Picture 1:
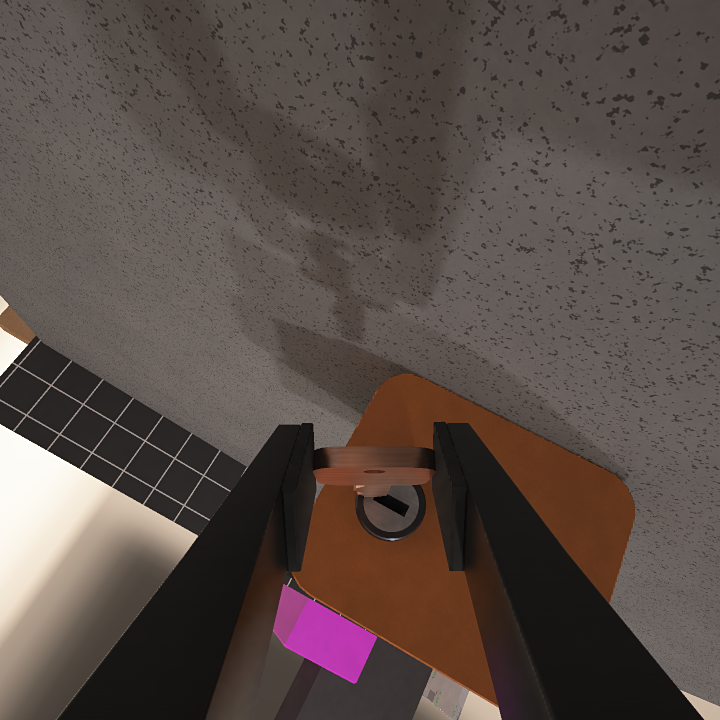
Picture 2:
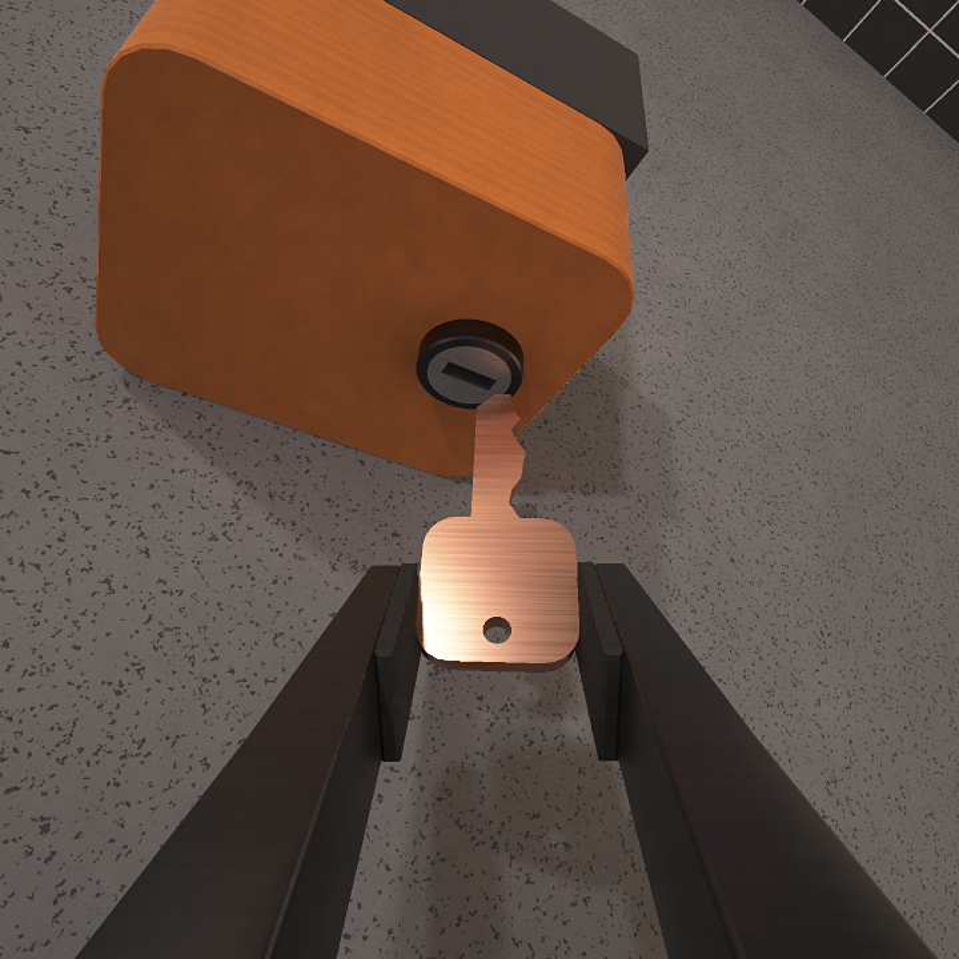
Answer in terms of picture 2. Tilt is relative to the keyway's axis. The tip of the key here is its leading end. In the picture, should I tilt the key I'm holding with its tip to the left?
No
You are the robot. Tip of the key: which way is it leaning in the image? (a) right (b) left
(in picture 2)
b
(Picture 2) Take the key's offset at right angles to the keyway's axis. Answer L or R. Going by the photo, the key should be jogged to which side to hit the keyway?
L
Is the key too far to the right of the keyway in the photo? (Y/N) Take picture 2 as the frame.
Y
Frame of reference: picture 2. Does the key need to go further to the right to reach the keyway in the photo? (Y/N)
N
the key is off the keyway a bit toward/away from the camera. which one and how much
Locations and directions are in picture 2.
away, 2.0 mm
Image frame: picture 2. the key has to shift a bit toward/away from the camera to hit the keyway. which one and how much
toward, 2.0 mm
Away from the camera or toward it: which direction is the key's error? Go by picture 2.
Away from the camera.
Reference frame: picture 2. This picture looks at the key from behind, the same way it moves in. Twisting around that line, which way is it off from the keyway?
Counterclockwise.
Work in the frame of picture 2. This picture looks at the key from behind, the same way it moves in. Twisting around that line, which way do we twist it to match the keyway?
Clockwise.
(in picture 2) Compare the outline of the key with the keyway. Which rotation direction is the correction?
Clockwise
